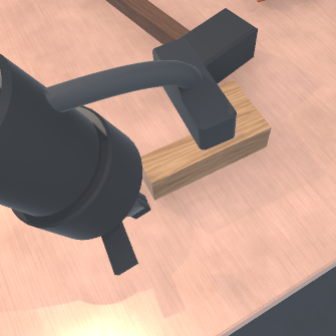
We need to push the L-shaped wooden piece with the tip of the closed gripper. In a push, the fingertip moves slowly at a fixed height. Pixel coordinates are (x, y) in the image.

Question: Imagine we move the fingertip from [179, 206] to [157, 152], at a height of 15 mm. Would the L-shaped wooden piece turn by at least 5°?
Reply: Yes
